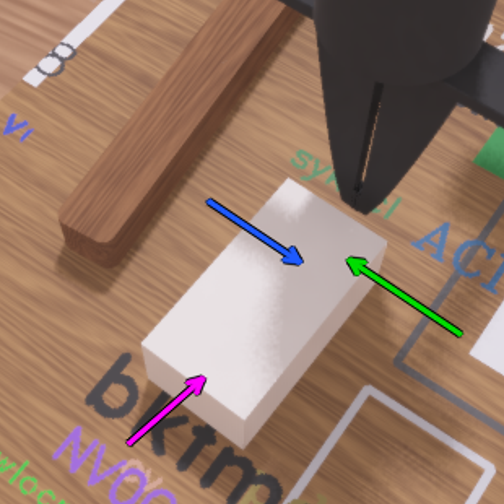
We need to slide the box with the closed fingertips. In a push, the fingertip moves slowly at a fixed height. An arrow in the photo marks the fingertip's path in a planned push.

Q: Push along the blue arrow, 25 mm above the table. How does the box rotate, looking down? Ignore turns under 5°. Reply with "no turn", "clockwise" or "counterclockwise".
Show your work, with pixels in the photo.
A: The push goes from [209, 201] to [299, 261].
In the photo, it goes mostly right.
The center of mass is at [266, 310]. Projected to the push's height, it's at [266, 304].
The push's line passes above the center of mass.
Pushing right, above the center of mass, turns it clockwise.
Answer: clockwise
